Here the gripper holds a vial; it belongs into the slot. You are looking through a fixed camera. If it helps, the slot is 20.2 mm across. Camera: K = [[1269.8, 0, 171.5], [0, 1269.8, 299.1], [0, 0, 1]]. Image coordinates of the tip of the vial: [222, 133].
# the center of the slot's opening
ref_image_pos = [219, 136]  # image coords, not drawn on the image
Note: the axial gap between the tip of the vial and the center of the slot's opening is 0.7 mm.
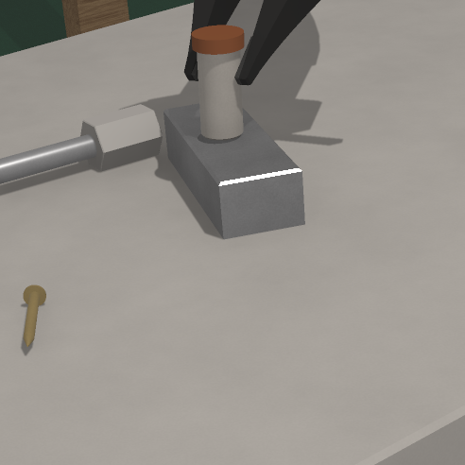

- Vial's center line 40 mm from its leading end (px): [218, 49]
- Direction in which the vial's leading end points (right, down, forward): [0.06, 0.88, 0.47]
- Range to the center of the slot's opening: 59.1 cm
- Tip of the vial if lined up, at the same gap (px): [219, 134]
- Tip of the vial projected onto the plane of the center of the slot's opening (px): [222, 135]
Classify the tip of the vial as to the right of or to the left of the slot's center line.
Right
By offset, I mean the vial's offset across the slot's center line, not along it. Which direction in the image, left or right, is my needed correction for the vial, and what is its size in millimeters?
Left, 1.5 mm
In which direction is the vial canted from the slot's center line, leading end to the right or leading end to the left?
Left
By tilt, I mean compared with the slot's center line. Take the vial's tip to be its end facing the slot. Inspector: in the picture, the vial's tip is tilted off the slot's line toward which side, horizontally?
Left
